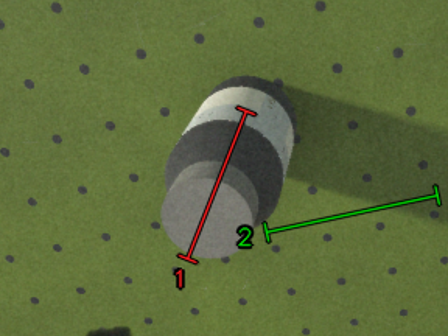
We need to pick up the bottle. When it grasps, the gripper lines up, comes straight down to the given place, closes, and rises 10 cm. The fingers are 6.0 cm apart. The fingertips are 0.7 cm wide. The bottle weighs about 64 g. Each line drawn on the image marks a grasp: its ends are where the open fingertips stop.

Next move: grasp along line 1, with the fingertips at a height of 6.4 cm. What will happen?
It's held firmly, and lifts cleanly.
